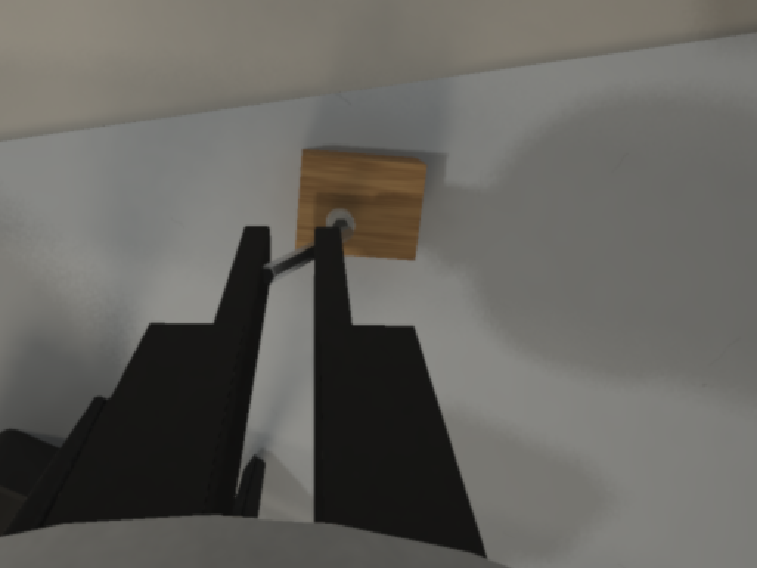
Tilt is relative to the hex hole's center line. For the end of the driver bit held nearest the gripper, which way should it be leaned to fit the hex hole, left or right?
right

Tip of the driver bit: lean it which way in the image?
Left

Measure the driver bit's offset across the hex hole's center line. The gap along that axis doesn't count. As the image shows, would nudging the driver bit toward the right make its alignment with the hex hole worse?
Yes

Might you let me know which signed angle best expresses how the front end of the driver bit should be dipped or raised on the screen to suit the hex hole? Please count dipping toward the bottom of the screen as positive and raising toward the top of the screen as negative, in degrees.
-3°

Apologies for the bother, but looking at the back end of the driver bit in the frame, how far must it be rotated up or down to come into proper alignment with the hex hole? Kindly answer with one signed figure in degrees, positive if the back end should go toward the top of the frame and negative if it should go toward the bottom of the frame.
-3°

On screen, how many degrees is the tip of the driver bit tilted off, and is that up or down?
3°, down

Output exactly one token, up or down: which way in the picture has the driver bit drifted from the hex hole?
down
